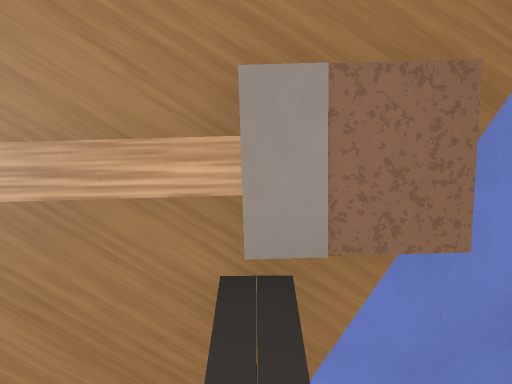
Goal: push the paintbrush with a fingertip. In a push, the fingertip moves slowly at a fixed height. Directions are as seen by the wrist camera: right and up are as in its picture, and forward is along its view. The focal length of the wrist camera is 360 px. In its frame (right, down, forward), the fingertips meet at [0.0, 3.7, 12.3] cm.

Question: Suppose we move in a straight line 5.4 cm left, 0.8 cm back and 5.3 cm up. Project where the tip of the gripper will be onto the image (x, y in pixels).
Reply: [89, 143]

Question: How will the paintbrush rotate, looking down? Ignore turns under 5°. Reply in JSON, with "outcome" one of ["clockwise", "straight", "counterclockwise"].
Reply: {"outcome": "clockwise"}
